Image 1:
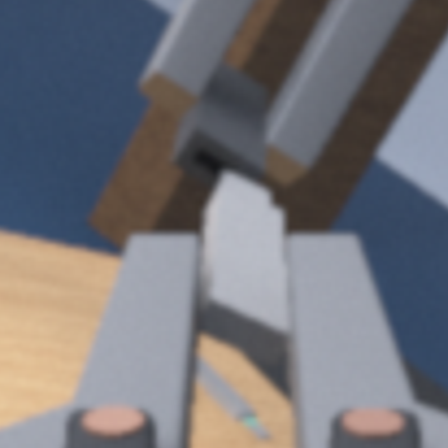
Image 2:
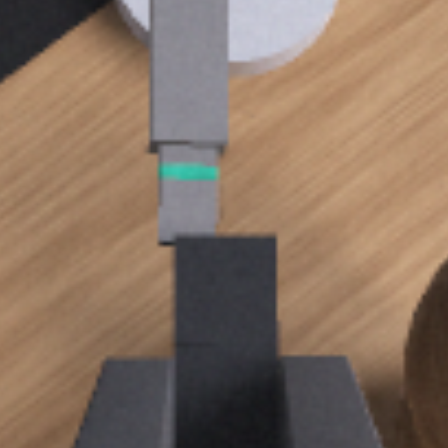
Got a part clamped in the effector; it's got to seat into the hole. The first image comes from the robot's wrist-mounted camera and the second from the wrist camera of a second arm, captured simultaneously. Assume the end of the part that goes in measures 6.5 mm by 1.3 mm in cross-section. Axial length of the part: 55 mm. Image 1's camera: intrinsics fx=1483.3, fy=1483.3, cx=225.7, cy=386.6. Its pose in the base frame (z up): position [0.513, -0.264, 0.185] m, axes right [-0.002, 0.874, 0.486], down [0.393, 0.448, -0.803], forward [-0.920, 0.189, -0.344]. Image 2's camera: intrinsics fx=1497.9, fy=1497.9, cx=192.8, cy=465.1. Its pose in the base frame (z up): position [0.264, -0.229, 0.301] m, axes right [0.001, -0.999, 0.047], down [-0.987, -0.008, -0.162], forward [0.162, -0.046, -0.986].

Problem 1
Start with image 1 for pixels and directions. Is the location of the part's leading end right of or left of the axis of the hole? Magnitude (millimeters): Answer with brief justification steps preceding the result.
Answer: Tip at (244, 185), hole at (218, 167)
Gap along the axis ≈ 0.2 mm
Pushed straight in, it lands at (245, 184)
Its miss has a component of 28.0 px right
Scale that way ≈ 7.34 px/mm
Offset = 28.0 / 7.34 = 3.8 mm
Final answer: 3.8 mm right
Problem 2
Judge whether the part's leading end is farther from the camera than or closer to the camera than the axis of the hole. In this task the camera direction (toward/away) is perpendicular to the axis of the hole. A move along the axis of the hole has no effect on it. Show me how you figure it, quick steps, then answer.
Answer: Image 1: tip at (244, 185), hole at (218, 167)
Image 2: tip at (186, 244), hole at (225, 245)
Let g be the gap along the axis, d the offset away from image 1's camera, and s the offset to the right in image 1
s ≈ 3.8 mm
In image 1 it looks 1.9 mm out along the axis: 0.31 g + 0.95 d - 0.03 s = 1.9
In image 2 it looks 0.2 mm out along the axis: 0.93 g - 0.32 d + 0.17 s = 0.2
Solving: g = 0.2 mm, d = 2.0 mm
Final answer: Farther
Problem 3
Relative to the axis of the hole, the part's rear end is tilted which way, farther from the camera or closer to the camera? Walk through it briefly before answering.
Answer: If it were straight, the part would be seen about 19° from end-on
It's seen about 16° from end-on
Its rear end leans 19 - 16 = 3° closer to the camera, so its tip points farther from the camera
Final answer: Closer
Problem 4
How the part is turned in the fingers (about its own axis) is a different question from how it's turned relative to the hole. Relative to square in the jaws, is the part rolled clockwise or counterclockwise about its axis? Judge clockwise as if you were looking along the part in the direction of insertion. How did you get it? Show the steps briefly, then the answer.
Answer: Across its tip, its midline runs from (223, 175) to (266, 195)
Square in the fingers, that would run from (221, 185) to (268, 185)
So it's rolled about 26° clockwise
Final answer: Clockwise
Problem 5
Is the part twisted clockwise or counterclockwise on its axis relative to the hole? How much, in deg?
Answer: 7° counterclockwise
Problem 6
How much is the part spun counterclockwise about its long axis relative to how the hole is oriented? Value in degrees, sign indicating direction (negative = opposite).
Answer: 7
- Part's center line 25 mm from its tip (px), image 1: (244, 242)
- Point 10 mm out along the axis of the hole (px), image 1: (215, 191)
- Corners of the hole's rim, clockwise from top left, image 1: (200, 146), (245, 175), (236, 188), (191, 159)
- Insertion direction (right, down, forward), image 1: [0.03, -0.44, 0.90]
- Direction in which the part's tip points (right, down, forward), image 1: [0.02, -0.40, 0.92]
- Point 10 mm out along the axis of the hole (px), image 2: (224, 163)
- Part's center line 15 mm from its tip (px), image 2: (188, 119)
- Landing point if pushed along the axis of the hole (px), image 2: (186, 246)
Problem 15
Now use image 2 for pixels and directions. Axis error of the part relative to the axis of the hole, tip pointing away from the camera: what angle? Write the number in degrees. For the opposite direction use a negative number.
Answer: 3
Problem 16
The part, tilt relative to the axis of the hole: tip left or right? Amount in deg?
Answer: 1° left
